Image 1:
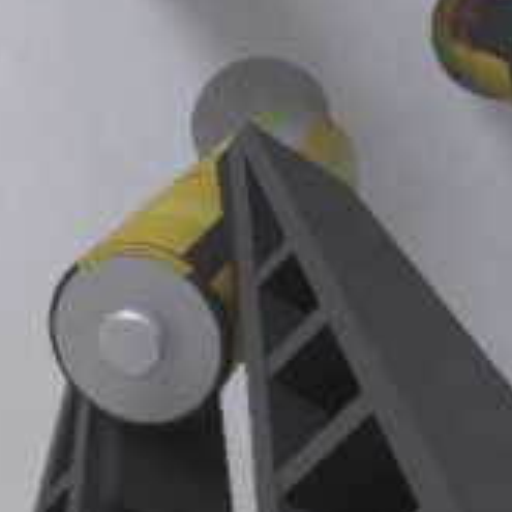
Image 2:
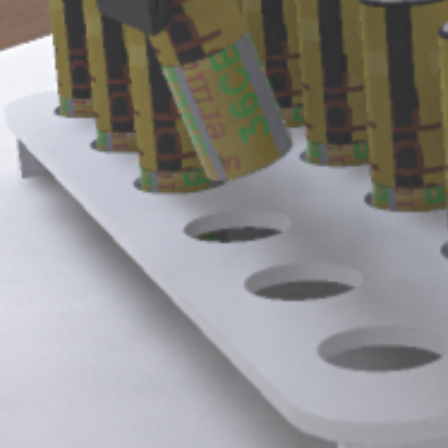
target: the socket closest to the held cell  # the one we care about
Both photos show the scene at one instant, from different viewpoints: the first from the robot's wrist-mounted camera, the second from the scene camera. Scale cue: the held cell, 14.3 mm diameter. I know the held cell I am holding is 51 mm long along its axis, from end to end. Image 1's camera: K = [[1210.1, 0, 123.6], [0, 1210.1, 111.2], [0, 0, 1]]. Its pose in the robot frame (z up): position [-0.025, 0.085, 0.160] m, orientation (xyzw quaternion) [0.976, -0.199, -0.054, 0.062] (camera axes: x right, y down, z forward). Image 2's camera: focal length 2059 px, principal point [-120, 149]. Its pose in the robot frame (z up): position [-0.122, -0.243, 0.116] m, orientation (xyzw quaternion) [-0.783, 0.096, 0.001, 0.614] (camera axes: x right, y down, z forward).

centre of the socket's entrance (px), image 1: [261, 127]
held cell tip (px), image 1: [294, 167]
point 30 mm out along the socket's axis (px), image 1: [271, 176]
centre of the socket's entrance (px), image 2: [236, 226]
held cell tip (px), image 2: [250, 161]
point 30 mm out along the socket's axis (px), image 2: [222, 42]
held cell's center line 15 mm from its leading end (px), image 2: [215, 75]
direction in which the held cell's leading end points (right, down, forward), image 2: [0.41, 0.89, 0.23]
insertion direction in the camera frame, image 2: [0.12, 0.96, 0.25]
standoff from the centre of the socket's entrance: 11.4 mm
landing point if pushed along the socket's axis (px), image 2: [256, 230]
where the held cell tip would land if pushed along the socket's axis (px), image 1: [289, 150]
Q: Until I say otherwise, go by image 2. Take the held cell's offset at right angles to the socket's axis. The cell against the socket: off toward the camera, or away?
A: toward the camera
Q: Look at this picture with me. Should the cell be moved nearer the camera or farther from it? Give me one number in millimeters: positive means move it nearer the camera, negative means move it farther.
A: -3.0 mm
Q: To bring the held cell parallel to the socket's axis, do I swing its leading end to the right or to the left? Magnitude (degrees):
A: 17° left
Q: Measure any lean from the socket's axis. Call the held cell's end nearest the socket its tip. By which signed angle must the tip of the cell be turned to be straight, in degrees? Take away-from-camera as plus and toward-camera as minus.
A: -3°
